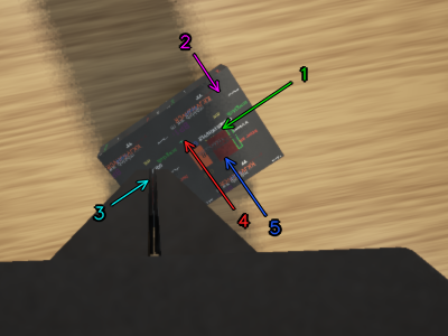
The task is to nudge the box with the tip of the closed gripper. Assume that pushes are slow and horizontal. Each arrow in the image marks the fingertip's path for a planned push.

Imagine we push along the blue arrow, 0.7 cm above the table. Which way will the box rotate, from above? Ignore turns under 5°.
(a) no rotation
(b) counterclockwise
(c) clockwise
b
